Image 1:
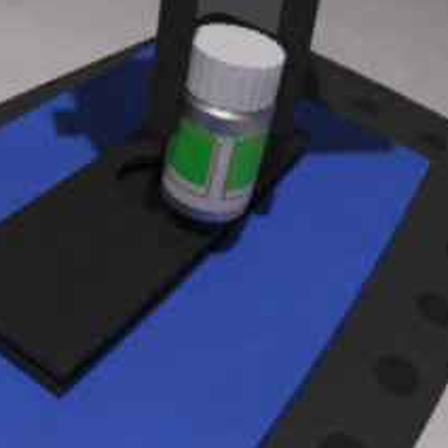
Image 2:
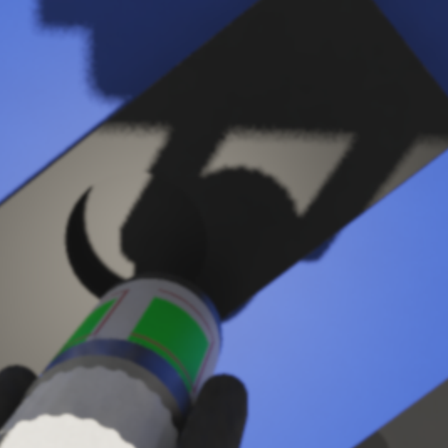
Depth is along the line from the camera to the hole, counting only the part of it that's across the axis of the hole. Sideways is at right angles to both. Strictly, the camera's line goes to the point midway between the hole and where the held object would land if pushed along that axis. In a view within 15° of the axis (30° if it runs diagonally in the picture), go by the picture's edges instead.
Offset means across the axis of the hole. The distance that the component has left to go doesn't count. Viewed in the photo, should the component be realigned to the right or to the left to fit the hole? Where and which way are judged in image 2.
Left

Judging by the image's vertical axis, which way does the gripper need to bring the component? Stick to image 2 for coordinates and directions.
Up

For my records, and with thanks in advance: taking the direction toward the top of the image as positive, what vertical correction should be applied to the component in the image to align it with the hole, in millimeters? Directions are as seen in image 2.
+16 mm
